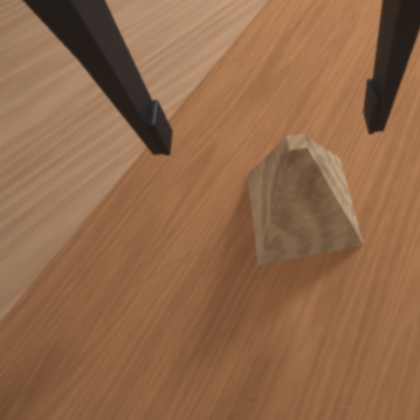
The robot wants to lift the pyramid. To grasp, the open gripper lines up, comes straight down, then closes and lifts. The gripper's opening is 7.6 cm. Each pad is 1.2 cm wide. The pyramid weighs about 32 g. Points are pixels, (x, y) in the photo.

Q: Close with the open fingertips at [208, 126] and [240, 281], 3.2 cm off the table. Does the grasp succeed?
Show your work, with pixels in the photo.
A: Way in: clear.
Between the pads: nothing. They close 1.4 cm to the side of it.
Answer: No
